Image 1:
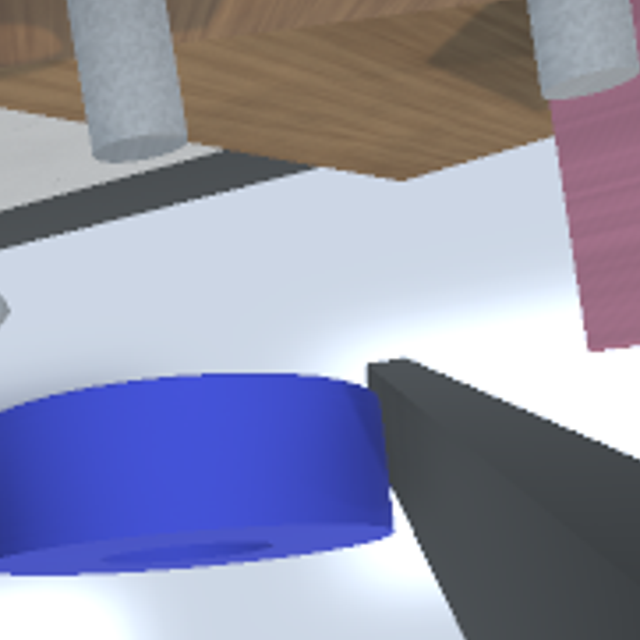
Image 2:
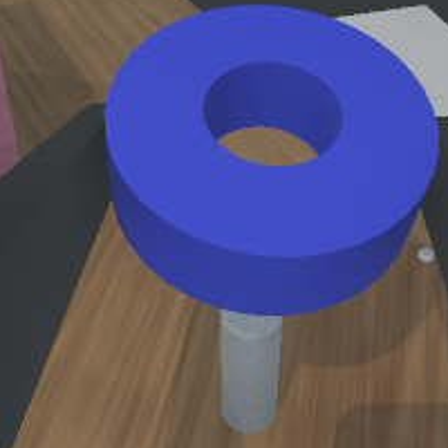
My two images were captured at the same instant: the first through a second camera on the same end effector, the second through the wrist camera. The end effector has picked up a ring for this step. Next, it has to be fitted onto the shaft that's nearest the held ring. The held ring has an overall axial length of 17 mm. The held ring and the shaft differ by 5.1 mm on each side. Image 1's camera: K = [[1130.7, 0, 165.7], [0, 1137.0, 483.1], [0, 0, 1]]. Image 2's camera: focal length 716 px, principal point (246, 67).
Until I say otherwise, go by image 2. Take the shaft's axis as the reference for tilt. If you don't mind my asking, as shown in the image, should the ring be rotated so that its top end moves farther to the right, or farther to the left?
Its top end should move 3.8° farther to the left.
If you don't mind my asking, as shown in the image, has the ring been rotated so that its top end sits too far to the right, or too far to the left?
Its top end sits 3.8° too far to the right.
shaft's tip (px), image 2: (251, 312)
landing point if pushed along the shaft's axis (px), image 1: (129, 153)
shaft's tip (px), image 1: (140, 148)
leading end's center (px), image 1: (175, 424)
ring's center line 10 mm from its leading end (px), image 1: (181, 498)
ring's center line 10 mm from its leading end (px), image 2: (268, 139)
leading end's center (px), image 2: (263, 174)
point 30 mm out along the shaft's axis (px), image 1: (178, 374)
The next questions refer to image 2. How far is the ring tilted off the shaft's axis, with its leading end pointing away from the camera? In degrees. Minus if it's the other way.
+11.1
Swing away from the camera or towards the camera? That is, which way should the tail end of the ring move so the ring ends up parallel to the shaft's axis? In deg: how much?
11.1° away
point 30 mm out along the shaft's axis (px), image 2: (254, 206)
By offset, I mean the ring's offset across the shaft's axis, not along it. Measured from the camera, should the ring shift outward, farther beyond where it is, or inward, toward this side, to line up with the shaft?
Inward
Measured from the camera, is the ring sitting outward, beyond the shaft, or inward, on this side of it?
Outward
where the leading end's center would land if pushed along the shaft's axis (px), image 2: (259, 307)
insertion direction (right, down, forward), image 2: [-0.01, 0.84, 0.54]
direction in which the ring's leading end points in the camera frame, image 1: [-0.08, -0.99, 0.15]
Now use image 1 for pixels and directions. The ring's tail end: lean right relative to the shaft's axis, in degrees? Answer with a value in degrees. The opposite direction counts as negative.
-4.4
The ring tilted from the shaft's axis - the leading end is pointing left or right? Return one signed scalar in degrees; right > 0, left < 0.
+4.4
